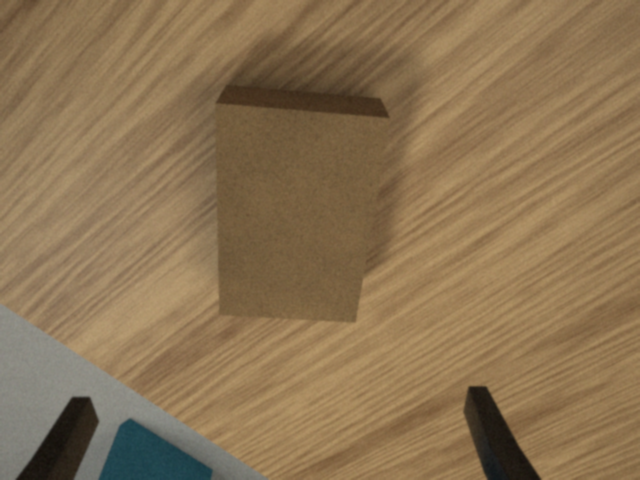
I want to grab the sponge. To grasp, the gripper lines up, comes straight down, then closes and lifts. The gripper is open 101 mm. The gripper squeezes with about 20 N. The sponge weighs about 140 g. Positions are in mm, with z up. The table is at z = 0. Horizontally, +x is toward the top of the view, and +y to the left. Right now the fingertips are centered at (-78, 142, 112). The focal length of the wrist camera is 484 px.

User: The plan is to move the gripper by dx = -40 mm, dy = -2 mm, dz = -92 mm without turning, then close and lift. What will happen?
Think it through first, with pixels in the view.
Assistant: Open fingertips: (192, 308) and (403, 303)
Their height above the table: 20 mm
Way in: clear.
The fingers overlap it by 7 mm from their tips.
Width at the pads: 63 mm
Once gripped, the pads press on it head-on.
Weight: about 140 g
Center of mass: (295, 212), 47 mm horizontally from the middle of where it's gripped
The pads can hold that.
Answer: It's held firmly, and lifts cleanly.
